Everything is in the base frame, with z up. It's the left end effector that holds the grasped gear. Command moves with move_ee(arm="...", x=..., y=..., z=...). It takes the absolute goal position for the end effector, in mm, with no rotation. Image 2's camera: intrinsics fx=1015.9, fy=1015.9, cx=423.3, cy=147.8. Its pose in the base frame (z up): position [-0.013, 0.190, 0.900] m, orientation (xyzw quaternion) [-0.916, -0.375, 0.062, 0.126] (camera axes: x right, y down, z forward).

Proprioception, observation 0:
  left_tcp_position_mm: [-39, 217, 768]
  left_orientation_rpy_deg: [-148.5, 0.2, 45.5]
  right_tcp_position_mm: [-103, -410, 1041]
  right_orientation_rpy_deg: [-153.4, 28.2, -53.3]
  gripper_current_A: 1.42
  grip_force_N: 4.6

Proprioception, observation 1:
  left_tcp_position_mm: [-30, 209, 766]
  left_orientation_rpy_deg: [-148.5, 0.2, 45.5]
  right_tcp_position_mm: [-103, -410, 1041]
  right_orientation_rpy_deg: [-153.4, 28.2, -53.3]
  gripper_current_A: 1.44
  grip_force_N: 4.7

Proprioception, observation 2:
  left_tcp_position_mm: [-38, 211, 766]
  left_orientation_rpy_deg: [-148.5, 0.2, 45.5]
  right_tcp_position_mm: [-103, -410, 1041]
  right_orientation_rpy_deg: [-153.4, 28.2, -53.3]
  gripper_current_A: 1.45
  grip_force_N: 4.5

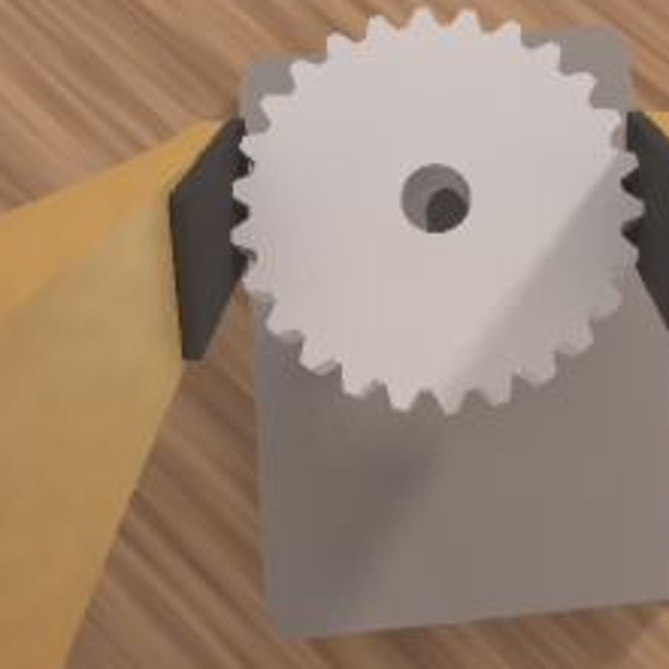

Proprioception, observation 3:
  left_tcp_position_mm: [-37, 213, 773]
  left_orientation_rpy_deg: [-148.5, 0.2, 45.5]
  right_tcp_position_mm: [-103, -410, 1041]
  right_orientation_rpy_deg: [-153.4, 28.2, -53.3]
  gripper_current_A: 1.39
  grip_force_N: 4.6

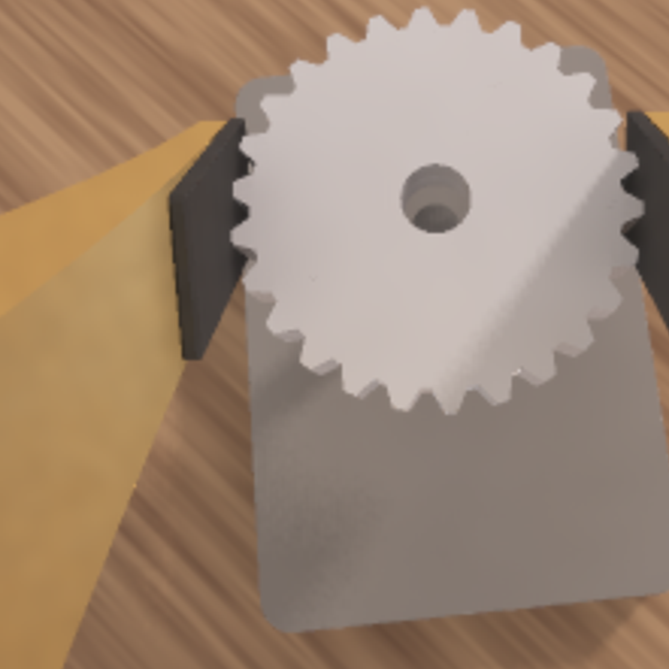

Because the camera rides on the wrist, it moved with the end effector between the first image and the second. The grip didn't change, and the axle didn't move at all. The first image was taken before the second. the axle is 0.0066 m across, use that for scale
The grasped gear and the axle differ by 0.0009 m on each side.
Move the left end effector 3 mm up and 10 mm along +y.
move_ee(arm="left", x=-37, y=223, z=776)
